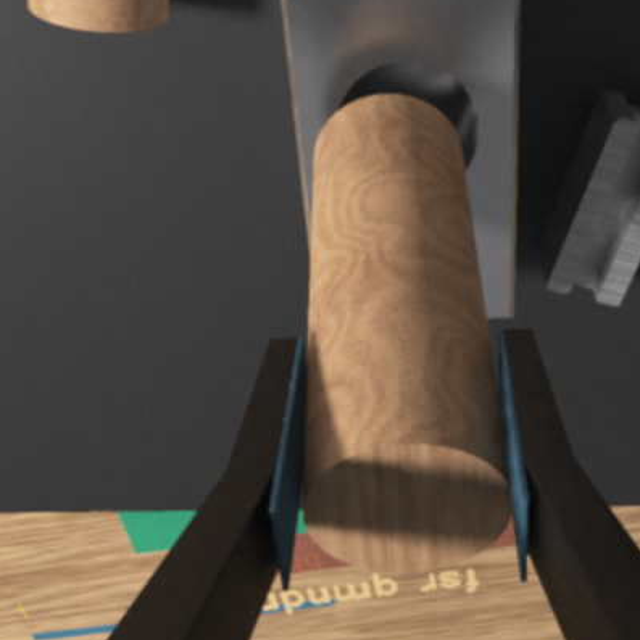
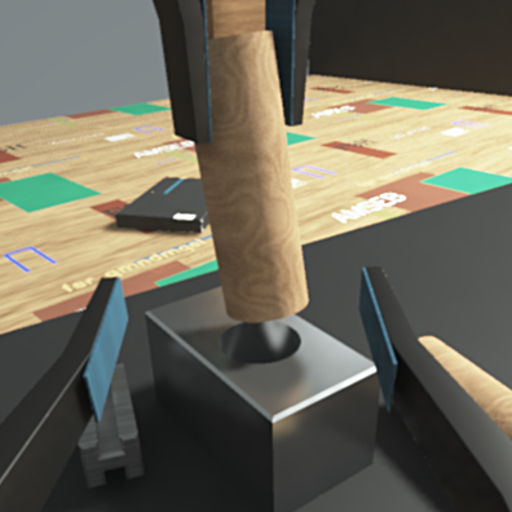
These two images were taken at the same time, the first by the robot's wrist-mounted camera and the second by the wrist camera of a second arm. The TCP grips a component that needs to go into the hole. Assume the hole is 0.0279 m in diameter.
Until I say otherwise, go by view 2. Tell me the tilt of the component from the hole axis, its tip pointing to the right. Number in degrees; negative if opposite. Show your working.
Tip at (267, 305)
50 mm back along its center line: (242, 152)
If it were straight, that would be at (264, 153)
The difference has a component of 22.4 px to the left
At about 3.39 px/mm, that's 22.4 / 3.39 = 6.6 mm
Its rear end leans asin(6.6 / 50) = 8° that way, so its tip points to the right
So: +8

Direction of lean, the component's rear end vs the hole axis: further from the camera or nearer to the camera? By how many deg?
7° further

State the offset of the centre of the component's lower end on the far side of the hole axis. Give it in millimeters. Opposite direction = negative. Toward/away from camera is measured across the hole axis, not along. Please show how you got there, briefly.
View 2: tip at (267, 305), hole at (260, 340)
View 1: tip at (388, 161), hole at (407, 133)
Let g be the gap along the axis, d the offset away from view 2's camera, and s the offset to the right in view 2
s ≈ 2.7 mm
In view 2 it looks 11.7 mm out along the axis: 0.85 g + 0.53 d = 11.7
In view 1 it looks -3.5 mm across the axis (right is positive): -0.55 d - 0.83 s = -3.5
Solving: g = 12.3 mm, d = 2.3 mm
So: +2.3
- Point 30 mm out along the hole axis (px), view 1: (407, 200)
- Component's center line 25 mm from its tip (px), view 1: (393, 245)
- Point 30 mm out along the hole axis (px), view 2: (257, 259)
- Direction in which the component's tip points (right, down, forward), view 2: [0.16, 0.92, 0.37]
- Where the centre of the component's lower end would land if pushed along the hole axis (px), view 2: (267, 337)
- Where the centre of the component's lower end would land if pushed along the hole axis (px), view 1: (389, 135)

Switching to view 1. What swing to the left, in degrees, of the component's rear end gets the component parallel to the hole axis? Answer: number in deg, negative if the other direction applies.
+3

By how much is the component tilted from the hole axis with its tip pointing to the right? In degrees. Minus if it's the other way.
-3
